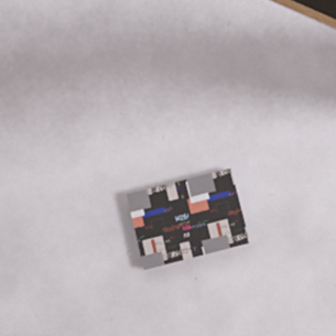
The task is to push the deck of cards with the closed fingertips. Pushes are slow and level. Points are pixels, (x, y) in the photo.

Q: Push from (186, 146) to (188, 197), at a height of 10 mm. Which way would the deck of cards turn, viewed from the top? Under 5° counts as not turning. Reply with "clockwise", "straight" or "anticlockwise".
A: straight

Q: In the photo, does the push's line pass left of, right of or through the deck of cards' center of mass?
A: Through it

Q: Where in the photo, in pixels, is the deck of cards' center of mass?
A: (188, 218)
